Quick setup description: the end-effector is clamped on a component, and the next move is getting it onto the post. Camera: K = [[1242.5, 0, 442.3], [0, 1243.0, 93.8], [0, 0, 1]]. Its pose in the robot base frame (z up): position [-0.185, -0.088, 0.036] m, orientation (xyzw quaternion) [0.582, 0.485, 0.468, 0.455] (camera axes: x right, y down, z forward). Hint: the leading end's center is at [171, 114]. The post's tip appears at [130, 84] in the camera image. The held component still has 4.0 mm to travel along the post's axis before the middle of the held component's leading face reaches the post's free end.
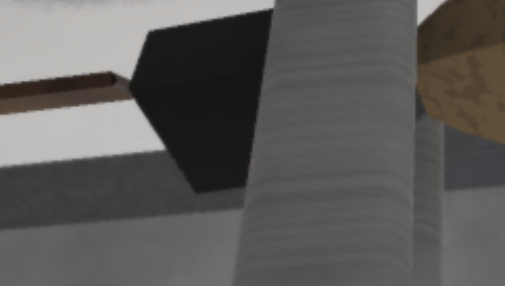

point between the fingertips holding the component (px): [366, 38]
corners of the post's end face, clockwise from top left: [114, 70], [144, 83], [145, 98], [115, 85]
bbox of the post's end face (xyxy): [114, 70, 145, 98]
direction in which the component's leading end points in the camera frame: [-0.96, 0.15, 0.25]
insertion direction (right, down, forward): [-0.99, 0.12, 0.08]
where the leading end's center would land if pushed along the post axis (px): [129, 119]
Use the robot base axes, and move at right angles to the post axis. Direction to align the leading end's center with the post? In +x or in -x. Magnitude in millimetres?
+x, 1 mm
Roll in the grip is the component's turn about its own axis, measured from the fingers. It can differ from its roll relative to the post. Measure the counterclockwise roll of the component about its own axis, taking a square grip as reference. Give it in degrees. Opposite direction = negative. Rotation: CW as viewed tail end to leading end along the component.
1
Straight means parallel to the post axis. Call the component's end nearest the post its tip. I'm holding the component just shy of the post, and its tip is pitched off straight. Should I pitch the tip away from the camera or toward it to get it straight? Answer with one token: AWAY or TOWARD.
TOWARD
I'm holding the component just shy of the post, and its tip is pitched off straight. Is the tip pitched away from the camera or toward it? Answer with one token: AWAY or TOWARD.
AWAY
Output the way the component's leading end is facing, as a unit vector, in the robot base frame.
[0.18, -0.98, 0.01]
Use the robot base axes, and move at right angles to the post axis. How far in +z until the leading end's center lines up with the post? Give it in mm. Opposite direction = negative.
-3
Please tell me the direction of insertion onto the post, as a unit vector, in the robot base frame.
[0.00, -1.00, 0.00]
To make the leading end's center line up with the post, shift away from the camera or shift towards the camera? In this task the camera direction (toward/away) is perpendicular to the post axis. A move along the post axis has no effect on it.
away
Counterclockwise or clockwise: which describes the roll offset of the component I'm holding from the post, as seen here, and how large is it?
Clockwise, 38°.
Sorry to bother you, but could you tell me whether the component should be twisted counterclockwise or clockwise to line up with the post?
Counterclockwise
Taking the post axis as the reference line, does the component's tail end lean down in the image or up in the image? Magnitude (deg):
up, 2°
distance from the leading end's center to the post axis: 3 mm
